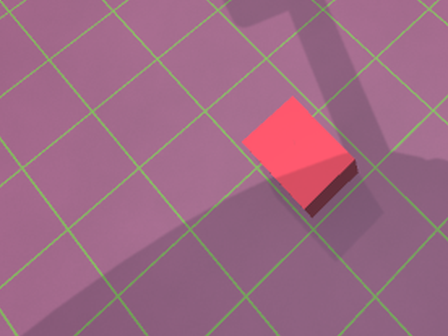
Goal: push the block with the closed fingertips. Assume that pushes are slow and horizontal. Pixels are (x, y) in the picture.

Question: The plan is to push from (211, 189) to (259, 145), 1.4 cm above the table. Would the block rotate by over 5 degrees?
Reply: Yes.
